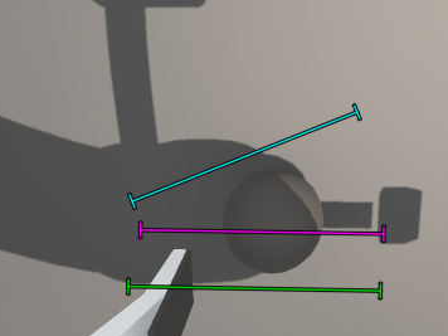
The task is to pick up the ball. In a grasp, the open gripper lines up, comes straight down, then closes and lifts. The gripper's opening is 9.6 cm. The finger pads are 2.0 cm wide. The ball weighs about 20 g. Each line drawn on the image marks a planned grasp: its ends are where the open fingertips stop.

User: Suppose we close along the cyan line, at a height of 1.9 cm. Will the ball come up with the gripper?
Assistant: No.
